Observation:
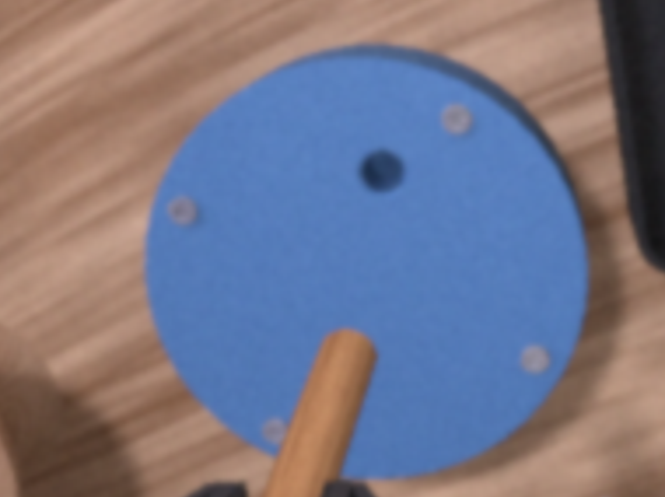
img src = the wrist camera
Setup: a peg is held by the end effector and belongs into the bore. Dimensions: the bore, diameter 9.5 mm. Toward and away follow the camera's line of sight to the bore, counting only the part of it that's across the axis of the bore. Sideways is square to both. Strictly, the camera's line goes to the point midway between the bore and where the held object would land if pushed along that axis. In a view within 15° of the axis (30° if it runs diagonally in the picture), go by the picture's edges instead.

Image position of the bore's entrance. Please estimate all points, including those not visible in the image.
x=382, y=173

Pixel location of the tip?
x=349, y=351

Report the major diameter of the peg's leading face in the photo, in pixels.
47 px

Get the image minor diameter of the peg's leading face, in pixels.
39 px

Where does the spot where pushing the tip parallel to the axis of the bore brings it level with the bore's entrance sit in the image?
x=411, y=201

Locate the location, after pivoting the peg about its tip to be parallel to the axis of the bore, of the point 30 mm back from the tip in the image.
x=314, y=439

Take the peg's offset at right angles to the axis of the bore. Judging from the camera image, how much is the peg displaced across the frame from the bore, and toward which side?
8.4 mm toward the right

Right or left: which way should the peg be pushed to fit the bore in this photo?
It should be pushed to the left.

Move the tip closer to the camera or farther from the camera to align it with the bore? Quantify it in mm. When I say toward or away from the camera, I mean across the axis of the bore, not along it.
Closer, 2.9 mm

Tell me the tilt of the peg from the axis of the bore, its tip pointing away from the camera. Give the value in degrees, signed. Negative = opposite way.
-11

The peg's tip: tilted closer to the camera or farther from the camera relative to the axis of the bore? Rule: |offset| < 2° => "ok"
Closer
